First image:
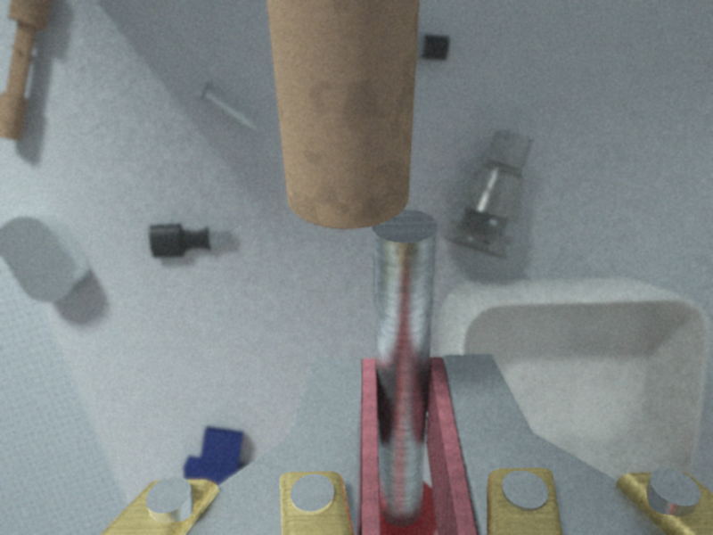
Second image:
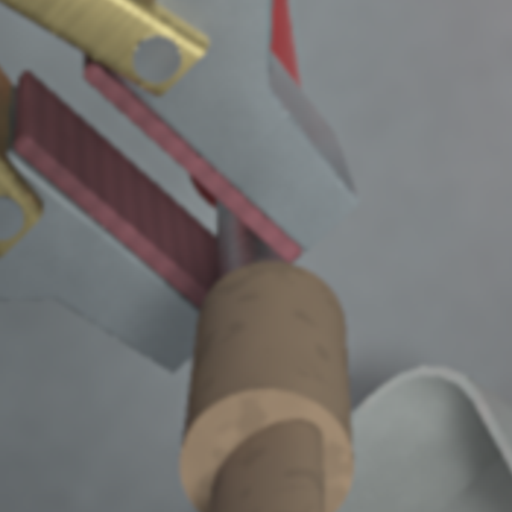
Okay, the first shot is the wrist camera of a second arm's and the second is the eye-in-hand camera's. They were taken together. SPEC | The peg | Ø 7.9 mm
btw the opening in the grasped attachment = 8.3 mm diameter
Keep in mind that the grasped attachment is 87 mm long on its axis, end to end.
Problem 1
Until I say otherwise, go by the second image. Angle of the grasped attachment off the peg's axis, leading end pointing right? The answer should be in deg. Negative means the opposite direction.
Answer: 2
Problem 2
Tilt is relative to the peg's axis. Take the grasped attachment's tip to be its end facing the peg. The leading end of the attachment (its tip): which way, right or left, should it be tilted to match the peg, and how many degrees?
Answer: Left, 2°
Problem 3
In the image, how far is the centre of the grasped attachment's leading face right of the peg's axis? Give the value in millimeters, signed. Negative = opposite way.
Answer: 1.1
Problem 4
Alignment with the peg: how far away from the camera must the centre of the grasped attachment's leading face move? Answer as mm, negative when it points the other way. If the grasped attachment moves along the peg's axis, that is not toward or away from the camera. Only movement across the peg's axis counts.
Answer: 8.5
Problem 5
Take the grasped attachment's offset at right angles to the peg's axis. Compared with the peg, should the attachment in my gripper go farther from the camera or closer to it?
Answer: It should go farther from the camera.
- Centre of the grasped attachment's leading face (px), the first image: [348, 197]
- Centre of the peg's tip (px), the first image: [404, 225]
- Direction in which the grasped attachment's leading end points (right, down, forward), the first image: [0.01, 0.79, 0.61]
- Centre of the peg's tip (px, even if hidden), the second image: [261, 384]
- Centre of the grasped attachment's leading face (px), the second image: [270, 329]
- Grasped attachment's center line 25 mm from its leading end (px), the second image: [266, 470]
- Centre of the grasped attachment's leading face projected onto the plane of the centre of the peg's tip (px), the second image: [268, 297]
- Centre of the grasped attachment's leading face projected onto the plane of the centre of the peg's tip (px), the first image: [351, 253]
